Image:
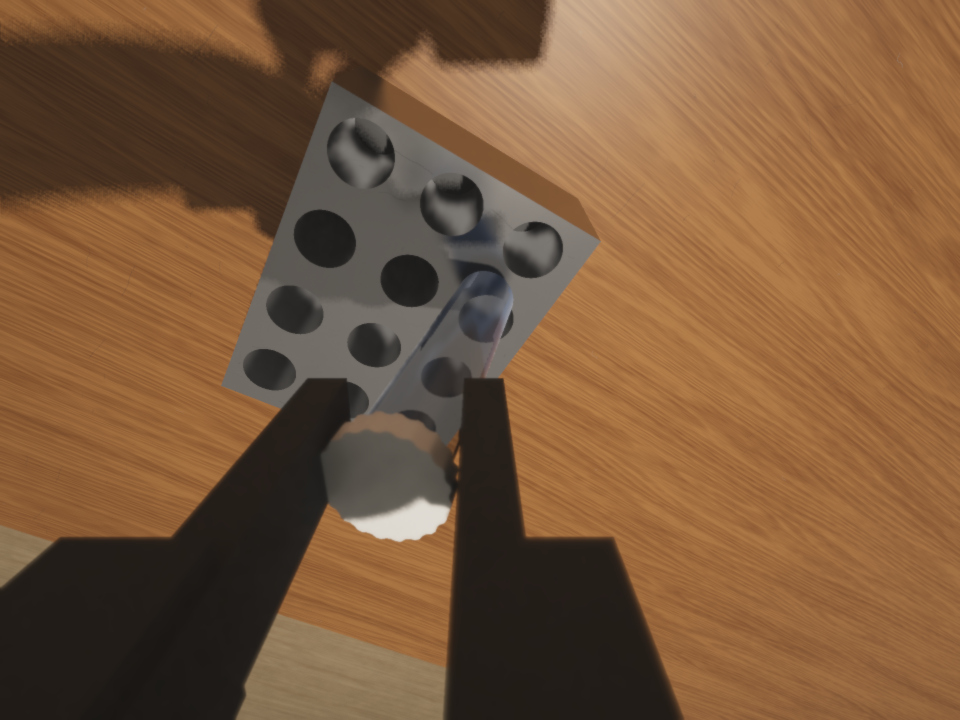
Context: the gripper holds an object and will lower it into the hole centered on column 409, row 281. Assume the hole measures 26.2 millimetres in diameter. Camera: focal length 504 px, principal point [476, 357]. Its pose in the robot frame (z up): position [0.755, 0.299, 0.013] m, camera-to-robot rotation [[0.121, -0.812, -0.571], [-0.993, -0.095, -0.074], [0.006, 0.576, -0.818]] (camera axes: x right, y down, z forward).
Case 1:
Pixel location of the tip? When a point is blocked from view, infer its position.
[485, 297]
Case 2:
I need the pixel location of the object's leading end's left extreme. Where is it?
[461, 293]
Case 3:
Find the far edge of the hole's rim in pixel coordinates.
[408, 307]
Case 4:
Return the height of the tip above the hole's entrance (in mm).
10 mm
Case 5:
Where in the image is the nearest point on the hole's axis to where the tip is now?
[407, 291]
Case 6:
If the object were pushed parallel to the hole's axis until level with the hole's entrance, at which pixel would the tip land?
[485, 287]
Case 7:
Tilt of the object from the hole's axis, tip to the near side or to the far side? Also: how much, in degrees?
Far side, 7°
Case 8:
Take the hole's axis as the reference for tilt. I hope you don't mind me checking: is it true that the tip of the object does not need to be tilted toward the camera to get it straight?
No
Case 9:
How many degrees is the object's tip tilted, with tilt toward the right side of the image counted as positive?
12°
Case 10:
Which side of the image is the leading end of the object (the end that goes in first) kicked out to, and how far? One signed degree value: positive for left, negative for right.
-12°
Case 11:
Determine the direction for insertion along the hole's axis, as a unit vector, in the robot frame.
[0.00, 0.00, -1.00]
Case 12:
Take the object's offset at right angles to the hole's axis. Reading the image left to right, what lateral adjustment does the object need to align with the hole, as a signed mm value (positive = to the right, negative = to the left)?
-34 mm
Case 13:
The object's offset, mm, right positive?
34 mm
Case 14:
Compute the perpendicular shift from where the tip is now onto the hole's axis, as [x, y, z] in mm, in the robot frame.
[-1.2, 34.1, 0.0]
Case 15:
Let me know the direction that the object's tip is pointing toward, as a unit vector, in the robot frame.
[-0.13, -0.22, -0.97]
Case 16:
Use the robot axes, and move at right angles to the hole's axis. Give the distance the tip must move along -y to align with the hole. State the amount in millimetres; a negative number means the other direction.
-34
